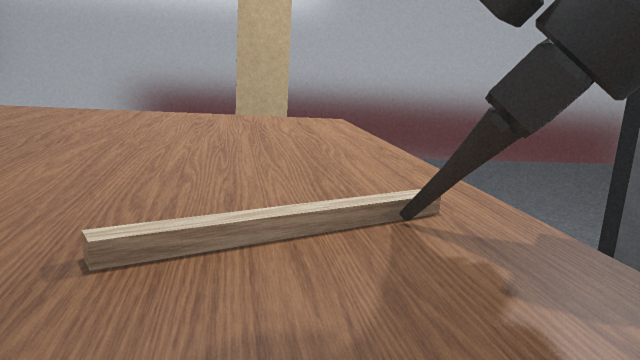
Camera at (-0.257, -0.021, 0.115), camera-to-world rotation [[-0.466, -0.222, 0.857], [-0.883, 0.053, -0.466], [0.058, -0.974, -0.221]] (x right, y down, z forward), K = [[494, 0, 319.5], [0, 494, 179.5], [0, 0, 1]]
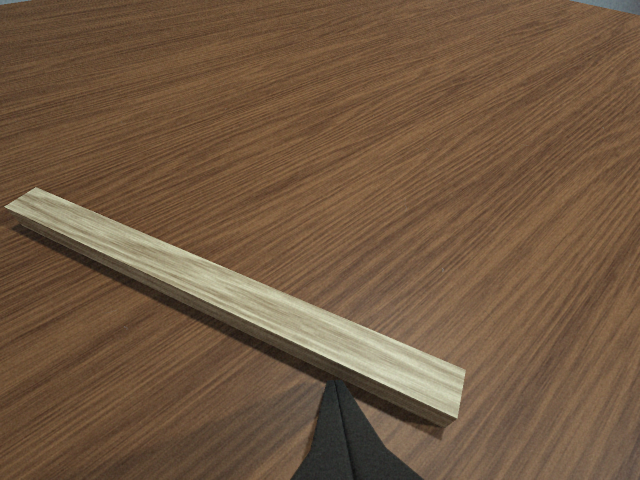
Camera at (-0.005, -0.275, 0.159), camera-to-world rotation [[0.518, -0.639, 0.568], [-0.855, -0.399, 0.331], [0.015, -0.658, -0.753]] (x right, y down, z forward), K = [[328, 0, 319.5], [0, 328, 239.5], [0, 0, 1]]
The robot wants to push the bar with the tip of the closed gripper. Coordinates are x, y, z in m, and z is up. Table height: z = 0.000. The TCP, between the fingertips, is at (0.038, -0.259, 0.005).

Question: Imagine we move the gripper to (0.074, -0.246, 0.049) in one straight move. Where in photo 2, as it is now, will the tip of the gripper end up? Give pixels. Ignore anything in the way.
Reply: (354, 263)

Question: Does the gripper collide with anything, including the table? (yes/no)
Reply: yes
